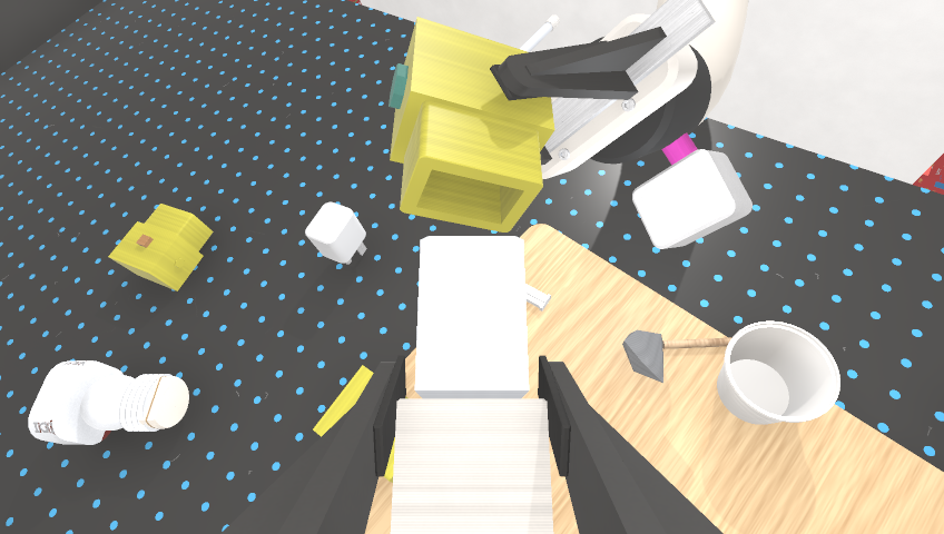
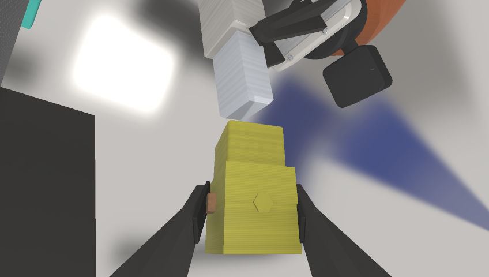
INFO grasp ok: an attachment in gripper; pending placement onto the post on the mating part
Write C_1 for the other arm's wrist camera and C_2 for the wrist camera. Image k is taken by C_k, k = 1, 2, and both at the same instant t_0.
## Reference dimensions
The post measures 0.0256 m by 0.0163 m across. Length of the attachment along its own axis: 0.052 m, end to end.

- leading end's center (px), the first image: (469, 199)
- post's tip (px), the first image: (471, 244)
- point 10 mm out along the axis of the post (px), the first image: (471, 210)
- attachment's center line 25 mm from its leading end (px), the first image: (469, 133)
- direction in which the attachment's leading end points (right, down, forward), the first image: [0.00, 0.87, -0.50]
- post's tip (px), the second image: (246, 111)
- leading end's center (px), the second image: (246, 138)
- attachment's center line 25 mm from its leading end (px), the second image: (246, 188)
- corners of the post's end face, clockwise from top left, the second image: (225, 118), (249, 100), (268, 104), (243, 120)
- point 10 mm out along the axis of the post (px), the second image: (249, 129)
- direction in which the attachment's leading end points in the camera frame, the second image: [0.00, -0.91, 0.41]
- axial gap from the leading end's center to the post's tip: 14.8 mm
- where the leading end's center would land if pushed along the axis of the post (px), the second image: (241, 111)
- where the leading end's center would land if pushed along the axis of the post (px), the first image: (469, 248)

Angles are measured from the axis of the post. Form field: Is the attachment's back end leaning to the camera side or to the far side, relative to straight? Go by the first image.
The back end leans 10° to the far side.

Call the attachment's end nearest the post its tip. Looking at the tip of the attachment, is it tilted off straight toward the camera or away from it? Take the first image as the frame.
Toward

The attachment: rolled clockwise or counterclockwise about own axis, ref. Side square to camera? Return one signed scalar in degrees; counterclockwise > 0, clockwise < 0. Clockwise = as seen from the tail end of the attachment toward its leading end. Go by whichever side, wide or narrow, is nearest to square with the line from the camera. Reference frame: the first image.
+19

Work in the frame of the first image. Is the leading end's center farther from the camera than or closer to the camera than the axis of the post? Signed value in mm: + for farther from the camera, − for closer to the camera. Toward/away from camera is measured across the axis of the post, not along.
+2.4

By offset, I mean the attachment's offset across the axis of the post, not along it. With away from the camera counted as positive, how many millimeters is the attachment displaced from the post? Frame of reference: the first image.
2.4 mm

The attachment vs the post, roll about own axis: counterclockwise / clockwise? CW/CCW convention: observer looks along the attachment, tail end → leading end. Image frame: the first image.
counterclockwise

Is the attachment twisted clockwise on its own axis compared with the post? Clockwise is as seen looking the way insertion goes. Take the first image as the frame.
no

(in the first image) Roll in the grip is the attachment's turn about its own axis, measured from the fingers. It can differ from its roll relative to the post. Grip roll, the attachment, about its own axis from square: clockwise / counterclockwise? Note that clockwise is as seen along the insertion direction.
clockwise

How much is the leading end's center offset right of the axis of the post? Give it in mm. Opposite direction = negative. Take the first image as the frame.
-0.8

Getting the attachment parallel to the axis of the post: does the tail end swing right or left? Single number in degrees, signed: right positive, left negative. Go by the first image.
0

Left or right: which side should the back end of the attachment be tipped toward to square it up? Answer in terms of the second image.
Right

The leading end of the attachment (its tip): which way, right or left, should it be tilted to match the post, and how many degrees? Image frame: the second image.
Left, 8°
